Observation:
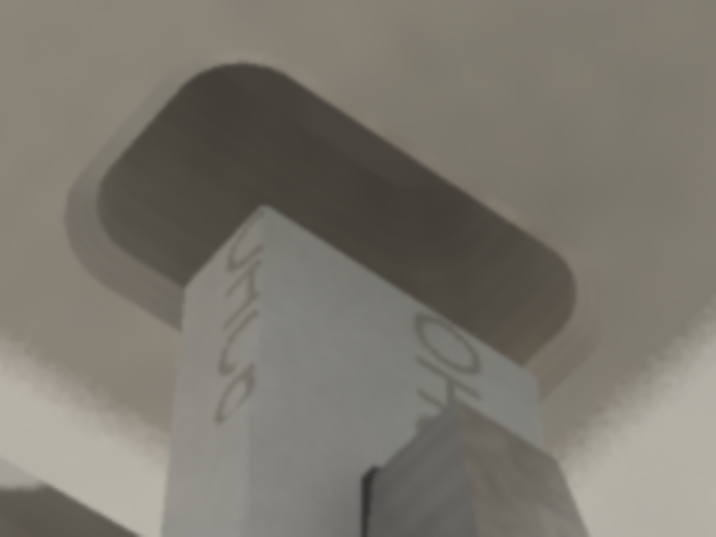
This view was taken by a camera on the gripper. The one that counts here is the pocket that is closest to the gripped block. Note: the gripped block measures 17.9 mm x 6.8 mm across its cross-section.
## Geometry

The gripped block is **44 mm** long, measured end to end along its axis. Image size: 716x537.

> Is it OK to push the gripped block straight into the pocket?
Yes. It's lined up and straight, so slide it straight in.
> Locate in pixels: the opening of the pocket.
(339, 268)
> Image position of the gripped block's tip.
(363, 328)
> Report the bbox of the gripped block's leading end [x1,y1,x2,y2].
[194, 206, 528, 443]
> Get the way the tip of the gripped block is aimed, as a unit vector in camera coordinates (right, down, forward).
[0.02, -0.55, 0.83]
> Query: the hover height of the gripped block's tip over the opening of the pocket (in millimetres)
3.8
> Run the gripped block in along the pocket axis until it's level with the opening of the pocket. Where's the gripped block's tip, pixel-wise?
(363, 284)
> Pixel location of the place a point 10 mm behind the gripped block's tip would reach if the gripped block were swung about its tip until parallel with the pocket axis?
(364, 458)
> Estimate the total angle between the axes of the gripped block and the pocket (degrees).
0
